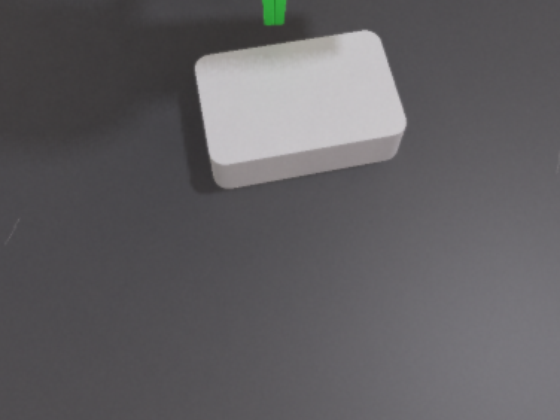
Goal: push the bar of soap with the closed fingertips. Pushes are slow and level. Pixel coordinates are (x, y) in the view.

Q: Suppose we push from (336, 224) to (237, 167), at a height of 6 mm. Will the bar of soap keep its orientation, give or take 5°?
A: No
